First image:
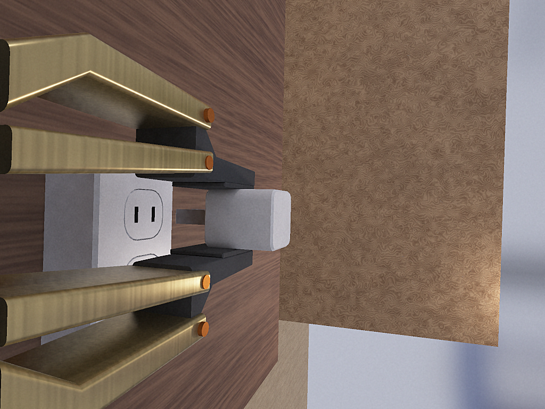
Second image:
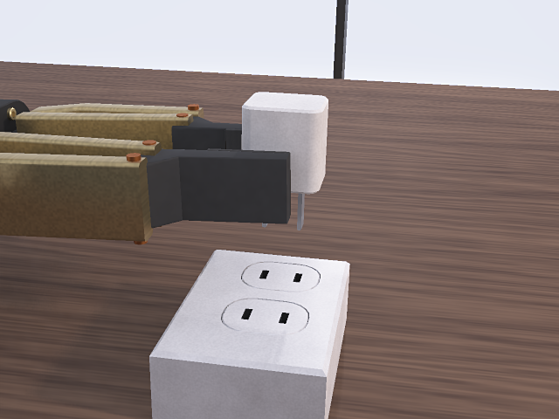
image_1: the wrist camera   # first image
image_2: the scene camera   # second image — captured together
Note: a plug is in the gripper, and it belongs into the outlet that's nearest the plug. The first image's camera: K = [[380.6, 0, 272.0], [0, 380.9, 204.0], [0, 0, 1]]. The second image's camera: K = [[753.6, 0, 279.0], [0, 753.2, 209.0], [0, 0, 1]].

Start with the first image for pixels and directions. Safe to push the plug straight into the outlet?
Yes. It's lined up and straight, so push it straight in.

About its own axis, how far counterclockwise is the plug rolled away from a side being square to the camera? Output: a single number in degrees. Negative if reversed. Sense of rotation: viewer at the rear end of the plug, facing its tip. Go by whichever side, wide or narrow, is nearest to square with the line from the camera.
2.3
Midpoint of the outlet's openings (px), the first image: [145, 214]
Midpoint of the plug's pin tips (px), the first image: [184, 216]
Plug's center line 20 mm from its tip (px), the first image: [224, 217]
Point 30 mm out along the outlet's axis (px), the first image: [202, 216]
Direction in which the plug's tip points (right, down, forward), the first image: [-0.95, -0.02, 0.30]
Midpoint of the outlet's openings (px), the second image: [280, 276]
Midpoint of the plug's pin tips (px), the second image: [282, 225]
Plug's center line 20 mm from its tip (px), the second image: [284, 173]
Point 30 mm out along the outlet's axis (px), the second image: [282, 201]
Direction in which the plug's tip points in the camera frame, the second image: [-0.02, 0.93, 0.36]
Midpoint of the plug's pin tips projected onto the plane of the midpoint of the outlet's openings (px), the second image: [281, 276]
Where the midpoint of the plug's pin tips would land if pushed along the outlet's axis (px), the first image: [145, 214]
